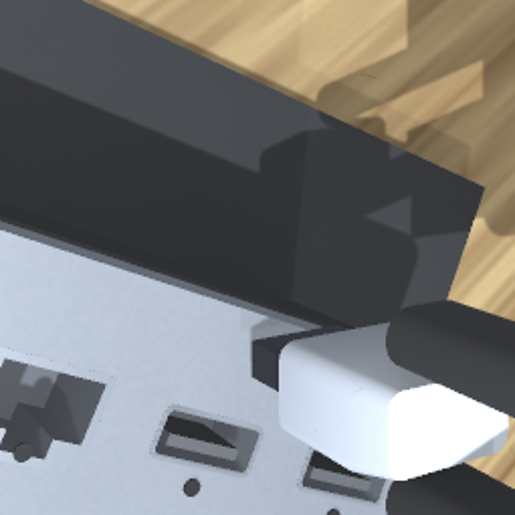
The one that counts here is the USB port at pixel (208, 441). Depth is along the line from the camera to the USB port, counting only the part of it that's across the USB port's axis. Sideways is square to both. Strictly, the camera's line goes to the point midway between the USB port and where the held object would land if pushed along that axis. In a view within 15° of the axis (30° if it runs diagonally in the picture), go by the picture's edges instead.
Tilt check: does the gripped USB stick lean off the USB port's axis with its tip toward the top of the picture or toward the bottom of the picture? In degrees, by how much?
0.7° down

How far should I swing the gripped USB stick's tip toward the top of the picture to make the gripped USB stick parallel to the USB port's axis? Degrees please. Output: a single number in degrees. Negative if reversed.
0.7

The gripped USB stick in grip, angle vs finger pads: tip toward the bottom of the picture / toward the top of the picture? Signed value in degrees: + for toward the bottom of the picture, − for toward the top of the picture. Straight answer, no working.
0.6

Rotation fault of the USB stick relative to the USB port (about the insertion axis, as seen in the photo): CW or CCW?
CCW

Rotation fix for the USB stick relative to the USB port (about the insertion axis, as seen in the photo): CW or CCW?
CW

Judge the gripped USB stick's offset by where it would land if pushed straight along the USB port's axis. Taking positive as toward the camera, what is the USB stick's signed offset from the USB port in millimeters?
-1.6 mm

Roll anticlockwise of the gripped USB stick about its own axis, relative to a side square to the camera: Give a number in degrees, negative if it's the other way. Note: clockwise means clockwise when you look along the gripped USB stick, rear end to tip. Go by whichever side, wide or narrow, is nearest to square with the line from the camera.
30.8
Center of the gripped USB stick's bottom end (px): (295, 350)
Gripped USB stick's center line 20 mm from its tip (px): (382, 391)
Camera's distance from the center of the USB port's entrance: 14.0 cm
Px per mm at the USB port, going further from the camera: 7.2

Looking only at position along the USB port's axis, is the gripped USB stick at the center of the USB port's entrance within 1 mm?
No
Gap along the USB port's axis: 3.5 mm
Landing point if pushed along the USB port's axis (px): (282, 343)
